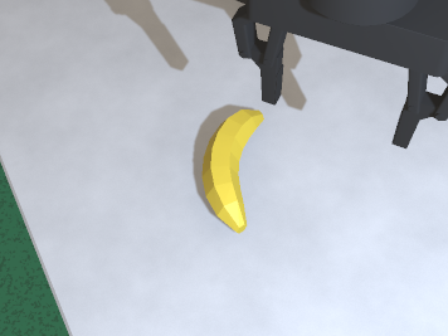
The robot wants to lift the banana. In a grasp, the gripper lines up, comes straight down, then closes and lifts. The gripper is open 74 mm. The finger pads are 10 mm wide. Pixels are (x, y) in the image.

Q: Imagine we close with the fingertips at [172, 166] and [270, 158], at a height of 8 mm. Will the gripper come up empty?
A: No
